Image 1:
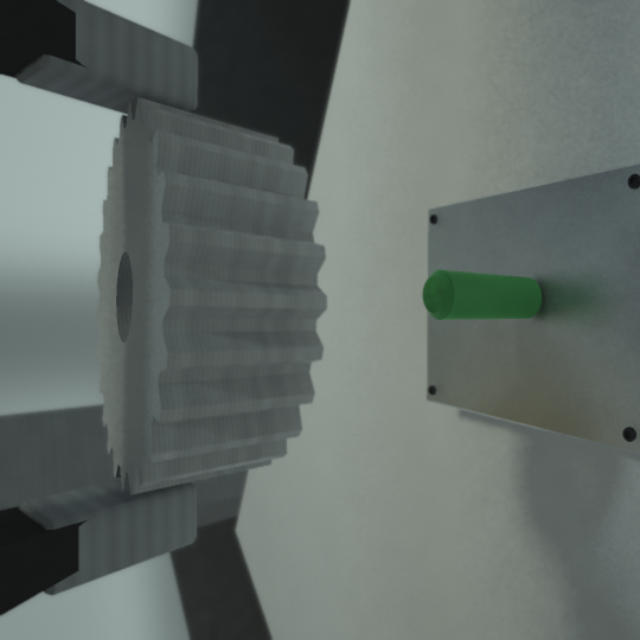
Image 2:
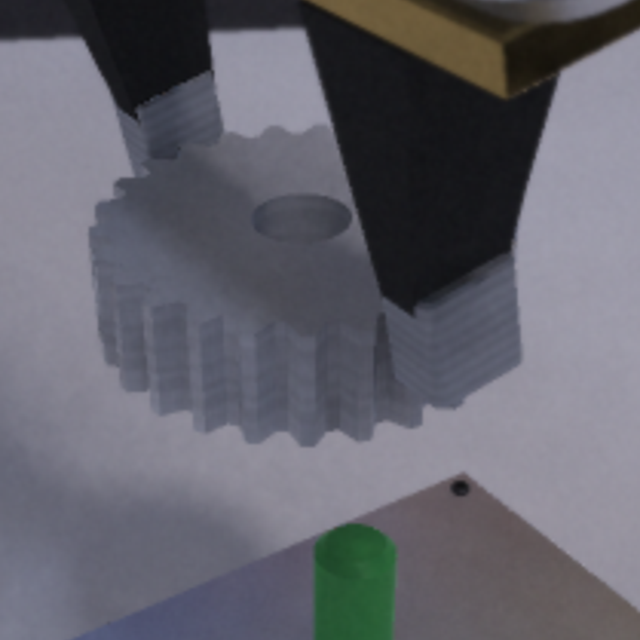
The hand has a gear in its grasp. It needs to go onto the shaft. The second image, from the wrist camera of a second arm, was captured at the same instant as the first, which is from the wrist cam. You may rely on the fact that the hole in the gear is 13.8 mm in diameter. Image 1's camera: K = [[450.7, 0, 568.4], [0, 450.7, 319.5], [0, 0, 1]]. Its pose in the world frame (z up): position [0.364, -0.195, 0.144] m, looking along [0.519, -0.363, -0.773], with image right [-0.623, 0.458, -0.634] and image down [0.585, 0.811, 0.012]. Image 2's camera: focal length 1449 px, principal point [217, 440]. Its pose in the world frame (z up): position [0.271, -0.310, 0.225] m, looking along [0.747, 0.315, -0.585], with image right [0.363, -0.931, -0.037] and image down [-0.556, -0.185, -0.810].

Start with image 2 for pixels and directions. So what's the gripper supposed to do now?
Move the gear 8.4 mm right and 2.6 mm away from the camera. Then guide it straight on.
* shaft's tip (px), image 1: [432, 294]
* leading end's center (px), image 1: [253, 301]
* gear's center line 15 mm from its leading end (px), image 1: [140, 297]
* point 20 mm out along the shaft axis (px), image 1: [358, 291]
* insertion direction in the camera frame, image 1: [0.63, -0.01, 0.77]
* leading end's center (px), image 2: [302, 322]
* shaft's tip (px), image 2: [355, 542]
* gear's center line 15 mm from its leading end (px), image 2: [301, 229]
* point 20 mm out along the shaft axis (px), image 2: [357, 442]
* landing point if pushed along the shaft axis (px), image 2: [303, 552]
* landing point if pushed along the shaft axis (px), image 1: [451, 305]
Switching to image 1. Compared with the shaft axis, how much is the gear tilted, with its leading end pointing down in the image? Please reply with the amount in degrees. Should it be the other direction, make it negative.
1
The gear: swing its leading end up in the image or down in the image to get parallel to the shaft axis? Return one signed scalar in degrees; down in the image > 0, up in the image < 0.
-1
